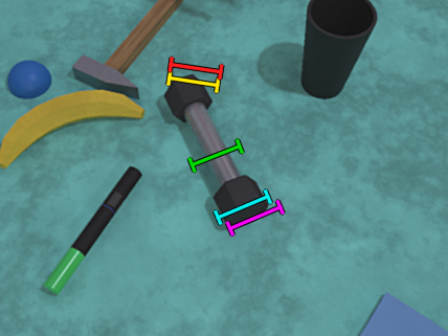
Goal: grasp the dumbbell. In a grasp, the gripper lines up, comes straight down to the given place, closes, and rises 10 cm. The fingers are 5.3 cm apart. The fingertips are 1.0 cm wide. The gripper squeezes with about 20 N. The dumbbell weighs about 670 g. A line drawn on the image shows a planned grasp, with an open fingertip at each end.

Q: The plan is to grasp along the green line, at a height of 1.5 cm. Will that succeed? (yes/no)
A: yes
